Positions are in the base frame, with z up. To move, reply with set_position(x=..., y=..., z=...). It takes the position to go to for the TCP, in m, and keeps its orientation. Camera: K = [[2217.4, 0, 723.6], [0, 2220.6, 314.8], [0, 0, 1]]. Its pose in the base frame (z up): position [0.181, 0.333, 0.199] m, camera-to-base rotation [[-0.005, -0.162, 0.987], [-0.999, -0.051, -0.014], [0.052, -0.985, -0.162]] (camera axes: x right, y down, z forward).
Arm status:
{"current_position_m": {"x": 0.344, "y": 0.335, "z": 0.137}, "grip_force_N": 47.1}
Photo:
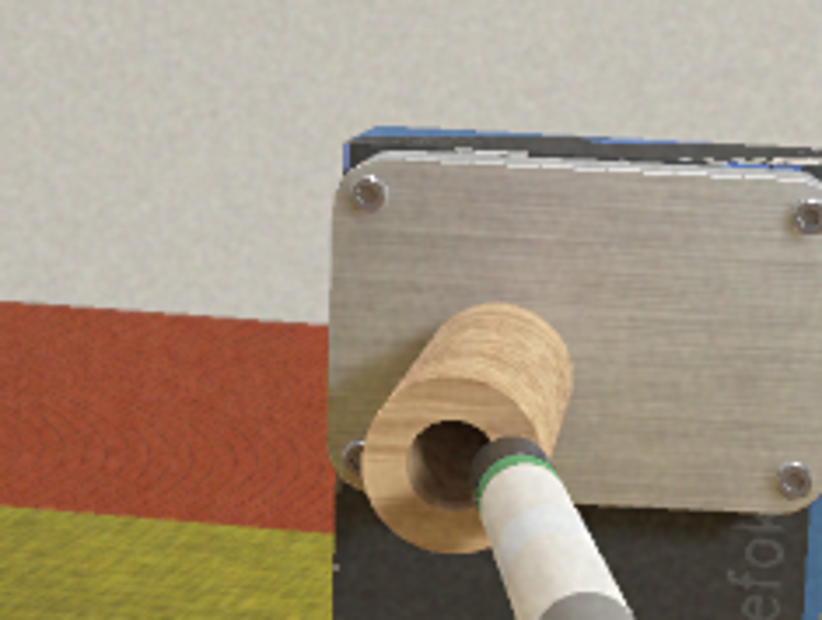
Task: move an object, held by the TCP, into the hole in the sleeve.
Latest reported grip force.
47.1 N

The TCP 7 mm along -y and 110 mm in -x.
set_position(x=0.234, y=0.328, z=0.137)
